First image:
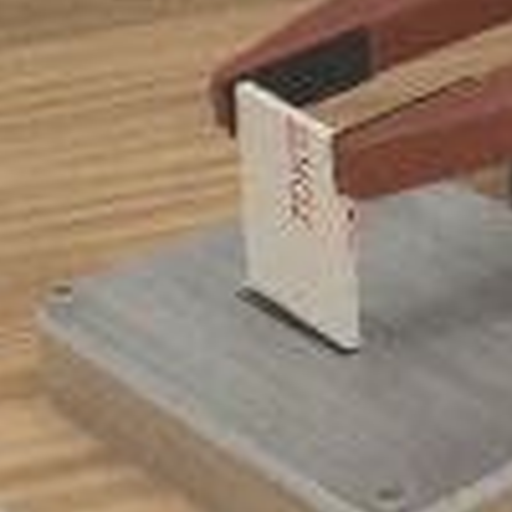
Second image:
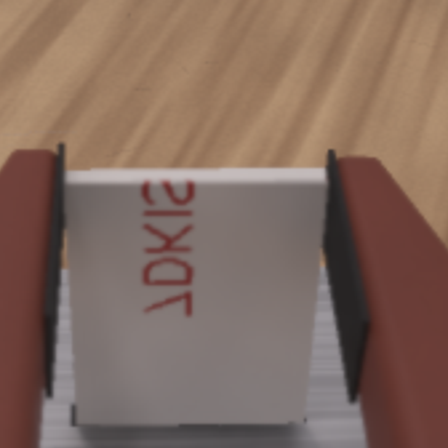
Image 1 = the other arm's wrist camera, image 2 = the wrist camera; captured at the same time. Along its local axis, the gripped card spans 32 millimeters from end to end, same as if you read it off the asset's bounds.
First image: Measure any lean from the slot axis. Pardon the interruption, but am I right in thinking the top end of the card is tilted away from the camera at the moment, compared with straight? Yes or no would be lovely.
No

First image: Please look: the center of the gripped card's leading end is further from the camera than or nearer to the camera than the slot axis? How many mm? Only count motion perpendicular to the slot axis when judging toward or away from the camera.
1 mm further

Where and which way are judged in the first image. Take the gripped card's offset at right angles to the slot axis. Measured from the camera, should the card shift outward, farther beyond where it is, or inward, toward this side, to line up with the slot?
Inward

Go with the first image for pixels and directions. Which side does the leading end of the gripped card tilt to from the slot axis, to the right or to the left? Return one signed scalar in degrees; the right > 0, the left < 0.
-1

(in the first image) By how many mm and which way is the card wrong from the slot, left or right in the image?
1 mm right

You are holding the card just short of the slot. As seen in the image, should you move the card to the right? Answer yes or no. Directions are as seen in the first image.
No

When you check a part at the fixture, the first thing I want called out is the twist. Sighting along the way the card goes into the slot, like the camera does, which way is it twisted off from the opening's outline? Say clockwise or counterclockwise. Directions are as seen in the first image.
clockwise
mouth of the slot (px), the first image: (296, 321)
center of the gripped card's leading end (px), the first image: (303, 314)
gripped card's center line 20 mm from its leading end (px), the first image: (296, 190)
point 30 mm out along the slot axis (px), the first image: (279, 130)
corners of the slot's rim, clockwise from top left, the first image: (233, 295), (251, 287), (362, 349), (343, 357)
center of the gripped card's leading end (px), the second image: (190, 418)
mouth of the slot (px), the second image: (188, 413)
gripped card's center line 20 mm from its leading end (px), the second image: (193, 275)
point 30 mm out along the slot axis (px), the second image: (206, 188)
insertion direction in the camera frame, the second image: [0.01, 0.78, 0.62]
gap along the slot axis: 1 mm
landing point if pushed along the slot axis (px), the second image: (190, 422)
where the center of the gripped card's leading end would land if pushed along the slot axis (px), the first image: (303, 318)
